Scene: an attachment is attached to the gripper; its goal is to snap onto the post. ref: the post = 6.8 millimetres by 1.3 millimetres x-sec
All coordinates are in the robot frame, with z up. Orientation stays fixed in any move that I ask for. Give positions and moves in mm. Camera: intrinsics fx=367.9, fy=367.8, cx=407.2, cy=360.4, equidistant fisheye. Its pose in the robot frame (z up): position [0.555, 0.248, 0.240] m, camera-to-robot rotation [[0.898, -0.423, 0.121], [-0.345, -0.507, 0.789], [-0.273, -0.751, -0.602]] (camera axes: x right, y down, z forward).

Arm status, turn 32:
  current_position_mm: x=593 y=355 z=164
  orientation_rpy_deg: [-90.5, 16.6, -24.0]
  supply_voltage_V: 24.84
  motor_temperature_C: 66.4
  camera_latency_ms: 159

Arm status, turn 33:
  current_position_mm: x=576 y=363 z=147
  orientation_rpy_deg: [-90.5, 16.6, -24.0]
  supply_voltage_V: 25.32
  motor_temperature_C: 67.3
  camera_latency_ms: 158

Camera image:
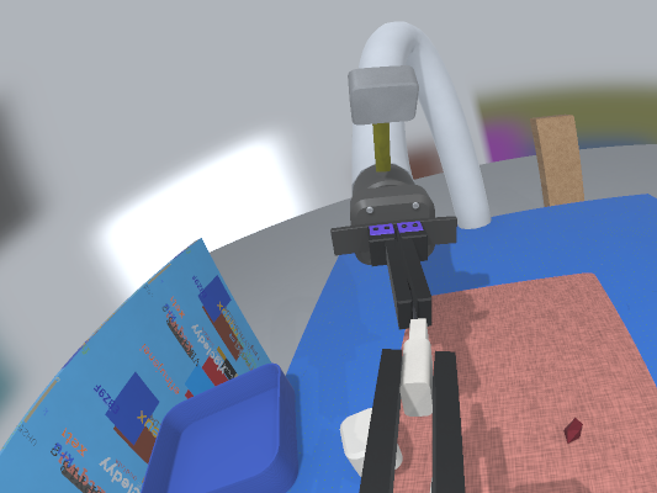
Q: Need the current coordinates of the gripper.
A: x=576 y=363 z=147
